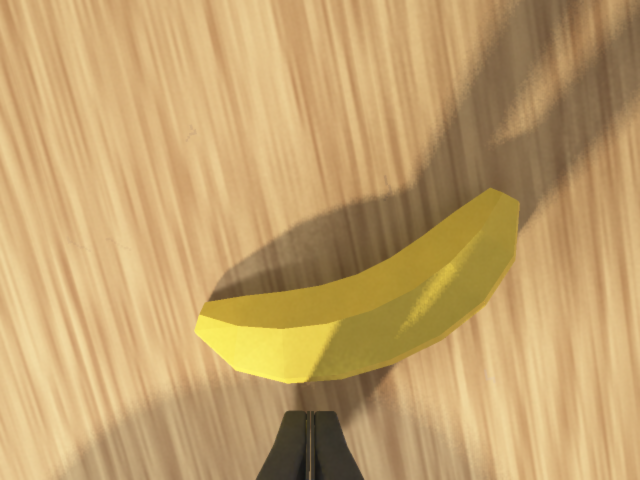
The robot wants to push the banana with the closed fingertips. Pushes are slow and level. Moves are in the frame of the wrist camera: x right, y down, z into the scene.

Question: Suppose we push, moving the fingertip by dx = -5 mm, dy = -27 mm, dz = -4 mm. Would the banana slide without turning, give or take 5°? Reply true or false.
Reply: false
